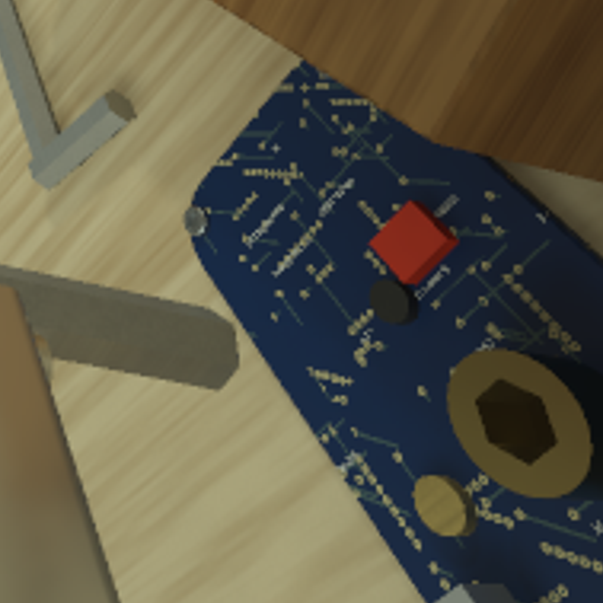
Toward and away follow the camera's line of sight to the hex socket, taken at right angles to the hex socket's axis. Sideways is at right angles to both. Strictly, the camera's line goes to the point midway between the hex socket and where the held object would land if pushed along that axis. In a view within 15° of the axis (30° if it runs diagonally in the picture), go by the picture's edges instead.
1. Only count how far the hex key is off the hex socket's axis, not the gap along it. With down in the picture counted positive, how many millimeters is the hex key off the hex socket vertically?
-4.3 mm
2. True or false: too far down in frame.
False
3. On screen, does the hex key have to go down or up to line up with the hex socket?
Down
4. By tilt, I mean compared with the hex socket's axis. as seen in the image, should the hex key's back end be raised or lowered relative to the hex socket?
it should be lowered.
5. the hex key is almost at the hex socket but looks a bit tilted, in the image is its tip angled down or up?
its tip is angled down.
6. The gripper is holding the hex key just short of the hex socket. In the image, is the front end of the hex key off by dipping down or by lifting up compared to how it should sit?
down
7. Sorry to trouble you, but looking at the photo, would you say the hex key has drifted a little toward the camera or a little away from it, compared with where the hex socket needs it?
away
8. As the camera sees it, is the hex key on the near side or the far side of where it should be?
the far side
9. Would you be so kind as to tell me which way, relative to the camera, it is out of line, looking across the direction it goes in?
Away from the camera
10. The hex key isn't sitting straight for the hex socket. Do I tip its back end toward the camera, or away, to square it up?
Toward
